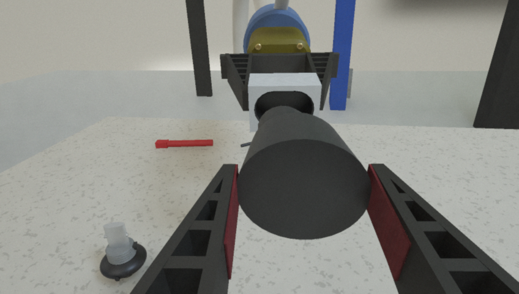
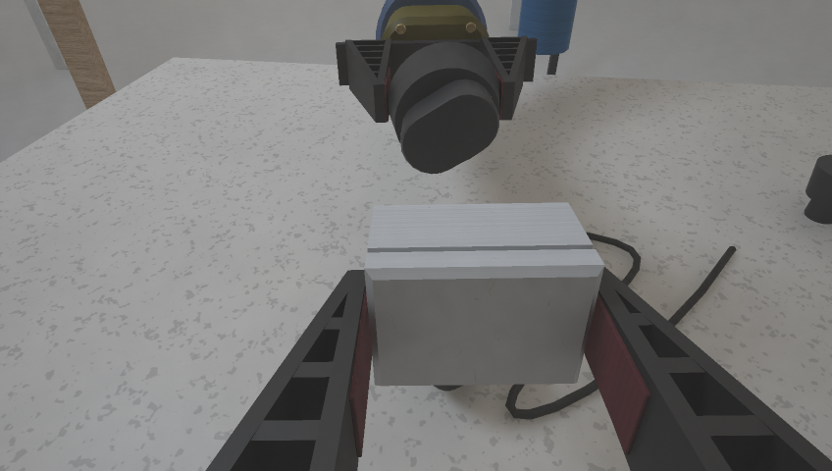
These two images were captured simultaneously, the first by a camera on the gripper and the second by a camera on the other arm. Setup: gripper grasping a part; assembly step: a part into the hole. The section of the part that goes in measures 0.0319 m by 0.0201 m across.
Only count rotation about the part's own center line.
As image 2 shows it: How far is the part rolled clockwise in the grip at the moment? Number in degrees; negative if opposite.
-31

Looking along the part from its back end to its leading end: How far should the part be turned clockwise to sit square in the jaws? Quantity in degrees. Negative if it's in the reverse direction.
-31
